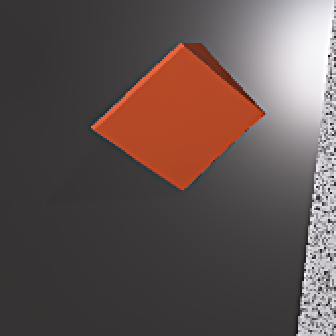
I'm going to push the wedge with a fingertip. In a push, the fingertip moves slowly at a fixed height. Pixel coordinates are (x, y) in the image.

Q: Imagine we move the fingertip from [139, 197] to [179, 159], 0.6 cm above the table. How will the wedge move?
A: It slides, and turns counterclockwise by about 15° (seen from above).
